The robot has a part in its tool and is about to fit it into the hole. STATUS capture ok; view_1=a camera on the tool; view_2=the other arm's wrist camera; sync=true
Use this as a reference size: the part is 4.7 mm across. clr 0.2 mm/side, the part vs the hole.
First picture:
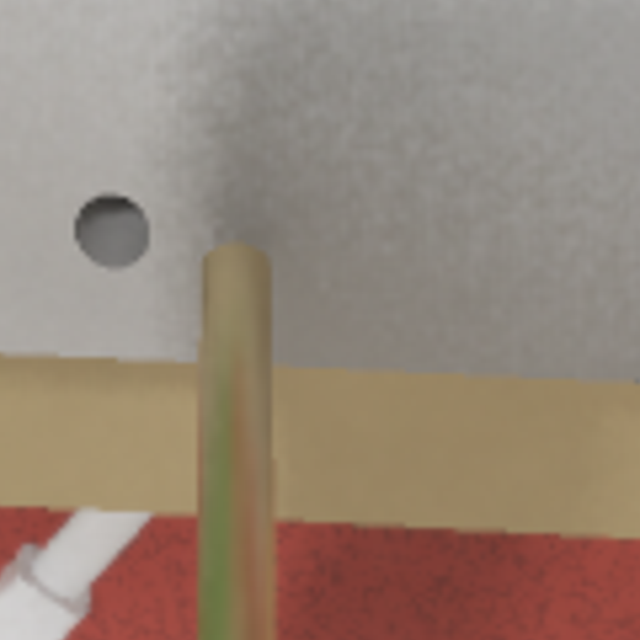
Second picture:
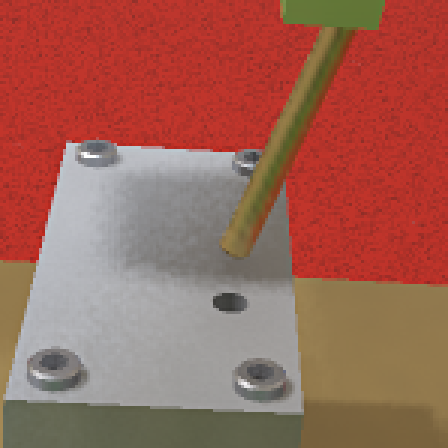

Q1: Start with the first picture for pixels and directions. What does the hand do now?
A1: Tilt the part's back end 8° left and 18° closer to the camera, pivoting on its tip. Move the part 8.3 mm left and 1.7 mm farther from the camera. Then push it straight in.
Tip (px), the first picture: [235, 261]
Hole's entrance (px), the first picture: [112, 232]
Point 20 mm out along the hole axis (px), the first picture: [72, 392]
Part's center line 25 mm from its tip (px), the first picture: [235, 583]
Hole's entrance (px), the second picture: [230, 302]
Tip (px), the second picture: [232, 252]
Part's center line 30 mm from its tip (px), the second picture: [317, 74]
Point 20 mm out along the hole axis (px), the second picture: [242, 176]
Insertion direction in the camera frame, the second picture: [-0.10, 0.94, 0.32]
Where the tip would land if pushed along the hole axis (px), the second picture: [230, 271]
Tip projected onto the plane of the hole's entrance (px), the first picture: [239, 238]
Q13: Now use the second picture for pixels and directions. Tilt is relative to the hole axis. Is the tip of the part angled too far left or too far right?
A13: Too far left
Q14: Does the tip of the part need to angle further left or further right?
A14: Further right
